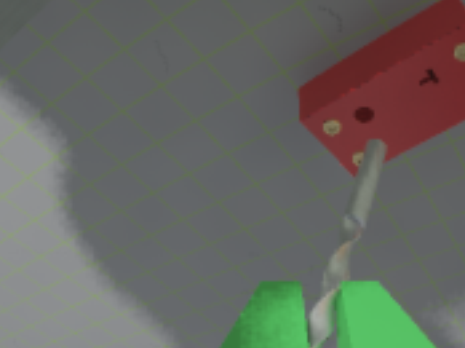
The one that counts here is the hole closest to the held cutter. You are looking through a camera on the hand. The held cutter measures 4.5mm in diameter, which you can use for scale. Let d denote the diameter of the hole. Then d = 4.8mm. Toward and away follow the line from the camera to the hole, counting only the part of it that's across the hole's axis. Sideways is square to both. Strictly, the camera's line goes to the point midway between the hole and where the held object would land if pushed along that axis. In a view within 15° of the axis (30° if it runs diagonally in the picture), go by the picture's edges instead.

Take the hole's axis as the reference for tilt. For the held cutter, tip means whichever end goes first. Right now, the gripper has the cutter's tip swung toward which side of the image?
Right
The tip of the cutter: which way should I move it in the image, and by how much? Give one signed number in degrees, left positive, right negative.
16°
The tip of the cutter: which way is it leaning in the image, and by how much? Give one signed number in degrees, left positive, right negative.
-16°
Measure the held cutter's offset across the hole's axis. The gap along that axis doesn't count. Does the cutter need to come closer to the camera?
No.
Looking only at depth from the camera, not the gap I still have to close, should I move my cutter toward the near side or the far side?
Toward the far side.
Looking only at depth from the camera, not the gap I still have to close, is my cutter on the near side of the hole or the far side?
It's on the near side.
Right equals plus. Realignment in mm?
-2 mm
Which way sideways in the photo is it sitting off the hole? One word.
right
